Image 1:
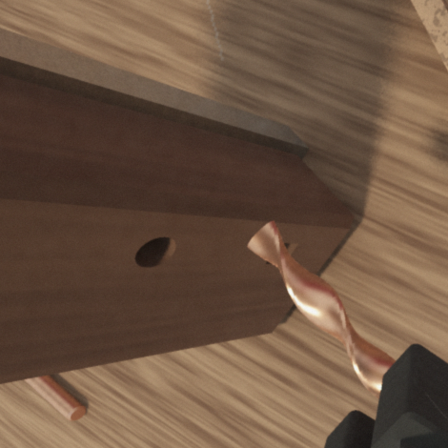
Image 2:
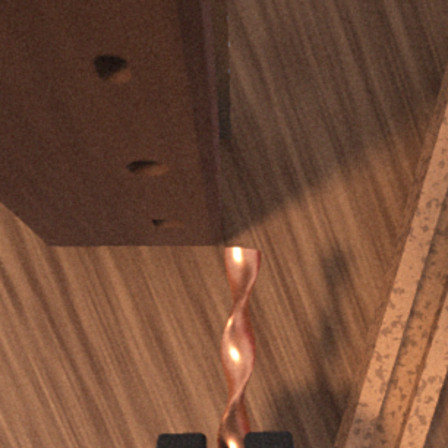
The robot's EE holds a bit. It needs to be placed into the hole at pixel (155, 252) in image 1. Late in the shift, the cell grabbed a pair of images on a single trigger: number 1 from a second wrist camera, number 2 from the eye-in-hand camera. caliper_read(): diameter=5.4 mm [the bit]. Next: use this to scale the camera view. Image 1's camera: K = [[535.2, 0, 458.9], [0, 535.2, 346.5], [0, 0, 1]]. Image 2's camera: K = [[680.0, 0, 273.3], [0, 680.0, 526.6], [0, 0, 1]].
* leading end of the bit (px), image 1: [261, 234]
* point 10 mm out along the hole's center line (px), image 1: [198, 302]
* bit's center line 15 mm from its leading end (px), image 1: [331, 316]
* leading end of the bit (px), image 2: [243, 249]
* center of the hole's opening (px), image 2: [148, 168]
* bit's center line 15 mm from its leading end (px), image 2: [238, 355]
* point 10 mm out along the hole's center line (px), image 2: [151, 244]
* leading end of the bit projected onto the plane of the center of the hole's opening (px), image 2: [241, 176]
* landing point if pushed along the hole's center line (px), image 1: [217, 185]

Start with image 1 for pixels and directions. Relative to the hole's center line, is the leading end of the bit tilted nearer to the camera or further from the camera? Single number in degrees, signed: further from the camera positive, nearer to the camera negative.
-6.6

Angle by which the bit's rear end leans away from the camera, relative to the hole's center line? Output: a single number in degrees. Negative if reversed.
6.6

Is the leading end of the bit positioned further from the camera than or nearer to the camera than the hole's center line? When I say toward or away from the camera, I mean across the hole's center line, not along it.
nearer

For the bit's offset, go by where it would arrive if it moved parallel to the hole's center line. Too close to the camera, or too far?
Too close.
